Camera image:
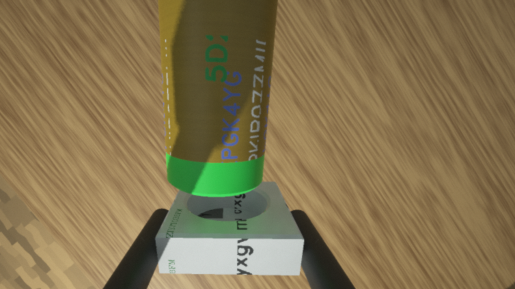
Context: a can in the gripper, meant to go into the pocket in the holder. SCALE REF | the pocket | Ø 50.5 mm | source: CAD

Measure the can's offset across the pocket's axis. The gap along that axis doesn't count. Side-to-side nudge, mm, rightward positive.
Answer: 6.8 mm
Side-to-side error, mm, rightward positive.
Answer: -6.8 mm
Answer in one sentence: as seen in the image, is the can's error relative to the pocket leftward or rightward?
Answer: Its error is leftward.
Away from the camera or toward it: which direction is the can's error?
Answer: Toward the camera.
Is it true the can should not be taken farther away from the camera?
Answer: No
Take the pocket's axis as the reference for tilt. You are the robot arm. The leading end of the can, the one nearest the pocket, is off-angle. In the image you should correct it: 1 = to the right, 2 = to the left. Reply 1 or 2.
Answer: 1
